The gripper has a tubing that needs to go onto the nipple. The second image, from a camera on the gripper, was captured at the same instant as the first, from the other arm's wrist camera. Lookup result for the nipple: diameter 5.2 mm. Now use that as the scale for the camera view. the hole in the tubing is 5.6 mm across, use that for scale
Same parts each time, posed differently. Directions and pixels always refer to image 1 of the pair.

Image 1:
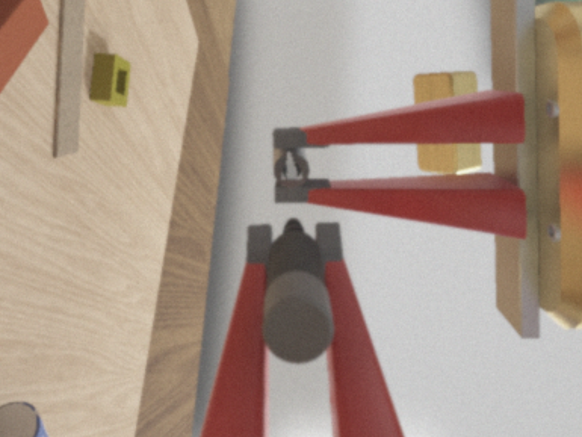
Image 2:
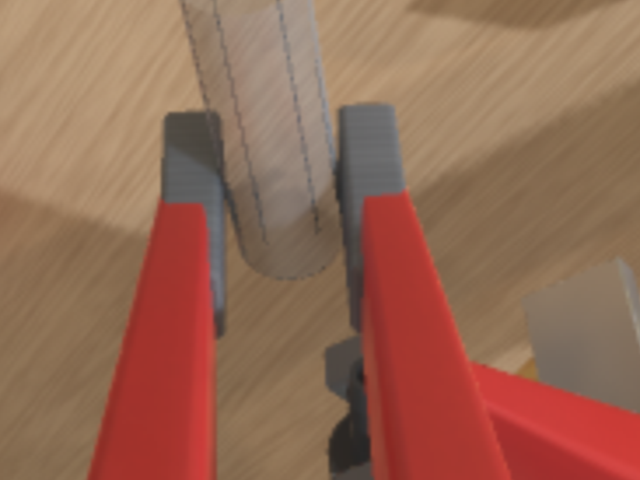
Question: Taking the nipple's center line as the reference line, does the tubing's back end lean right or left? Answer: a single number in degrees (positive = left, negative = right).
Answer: +1.5
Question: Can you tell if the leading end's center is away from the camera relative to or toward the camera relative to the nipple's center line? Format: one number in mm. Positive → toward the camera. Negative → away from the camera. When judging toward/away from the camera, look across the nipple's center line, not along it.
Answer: +6.8
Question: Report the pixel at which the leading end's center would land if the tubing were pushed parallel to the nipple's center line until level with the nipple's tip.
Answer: [292, 198]

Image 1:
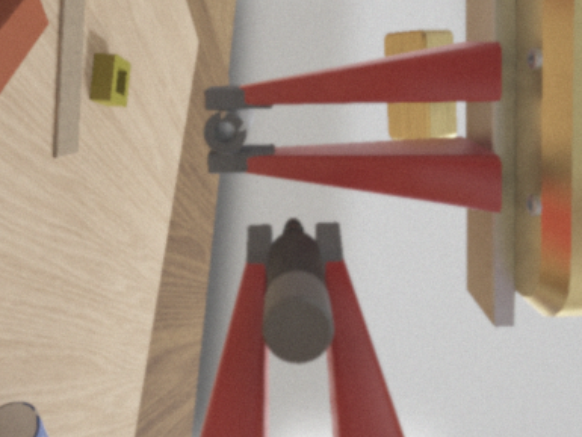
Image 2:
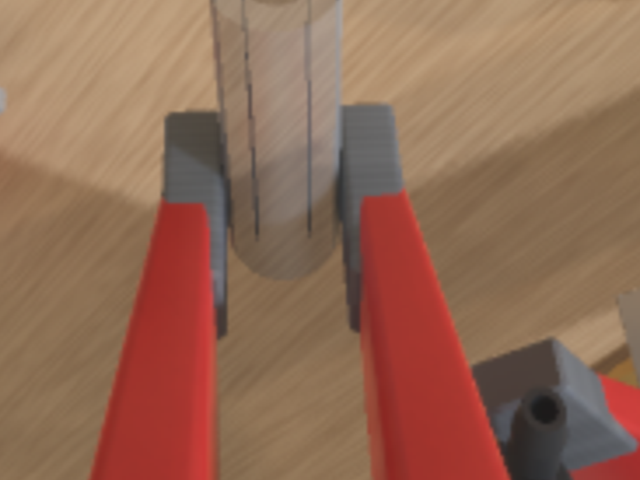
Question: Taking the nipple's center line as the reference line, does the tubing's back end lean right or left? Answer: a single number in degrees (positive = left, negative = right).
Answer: 0.0
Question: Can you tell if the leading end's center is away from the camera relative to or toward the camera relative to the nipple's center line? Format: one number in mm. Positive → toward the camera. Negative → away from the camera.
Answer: +18.8
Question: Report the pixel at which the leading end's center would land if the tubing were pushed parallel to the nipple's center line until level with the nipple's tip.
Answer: [222, 135]

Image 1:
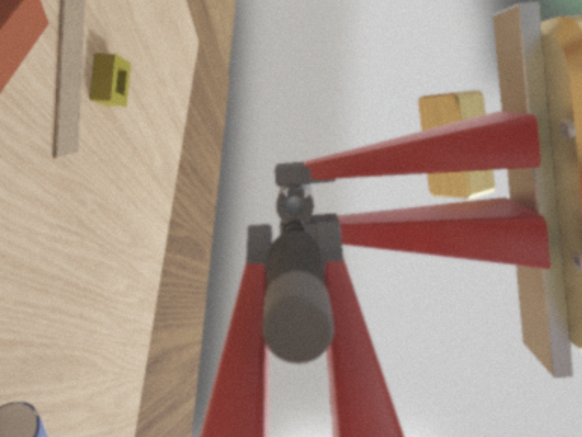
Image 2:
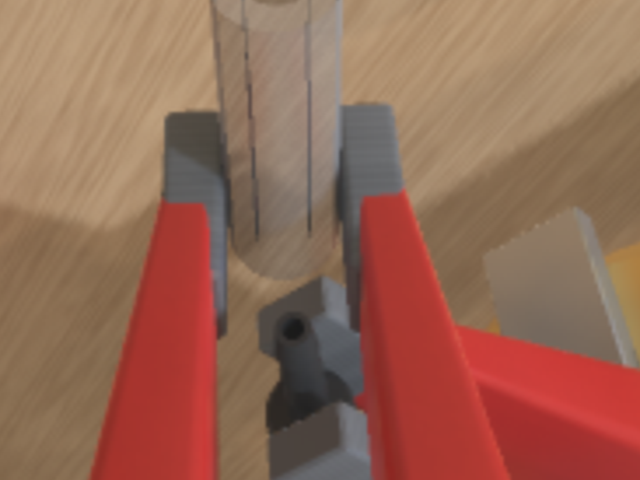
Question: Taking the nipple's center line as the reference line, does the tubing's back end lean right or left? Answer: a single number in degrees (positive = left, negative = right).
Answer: -1.8
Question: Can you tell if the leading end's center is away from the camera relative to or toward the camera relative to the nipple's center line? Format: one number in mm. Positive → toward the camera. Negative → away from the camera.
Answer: -1.2
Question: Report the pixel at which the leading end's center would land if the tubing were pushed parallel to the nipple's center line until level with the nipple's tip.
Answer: [296, 230]

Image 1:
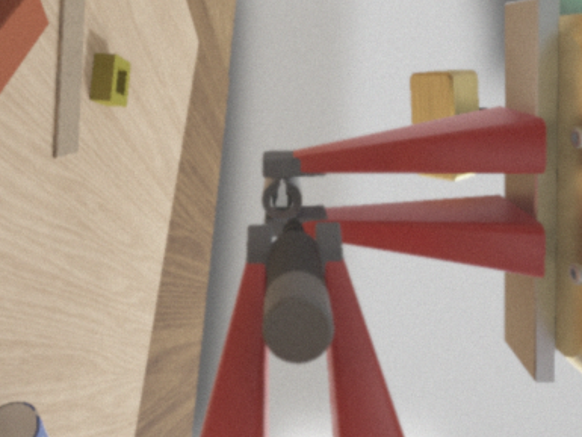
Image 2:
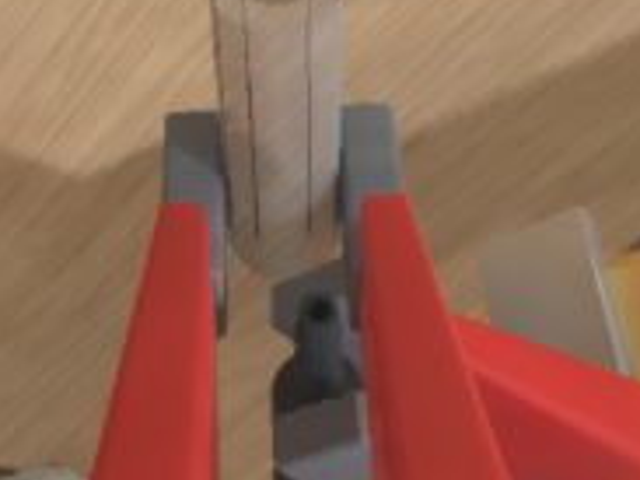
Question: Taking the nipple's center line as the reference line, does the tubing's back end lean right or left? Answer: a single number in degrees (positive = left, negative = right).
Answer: 0.0
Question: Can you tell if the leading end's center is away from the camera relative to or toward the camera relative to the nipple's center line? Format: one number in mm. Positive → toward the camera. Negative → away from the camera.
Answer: +3.2
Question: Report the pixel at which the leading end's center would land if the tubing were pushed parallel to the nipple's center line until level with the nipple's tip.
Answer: [281, 212]
